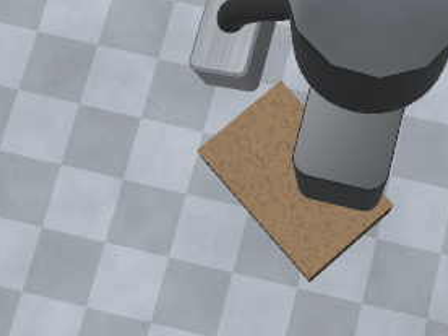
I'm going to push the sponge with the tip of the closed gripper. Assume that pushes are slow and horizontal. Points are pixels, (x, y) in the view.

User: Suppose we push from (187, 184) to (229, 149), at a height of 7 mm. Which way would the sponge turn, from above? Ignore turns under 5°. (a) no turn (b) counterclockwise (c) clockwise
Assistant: c
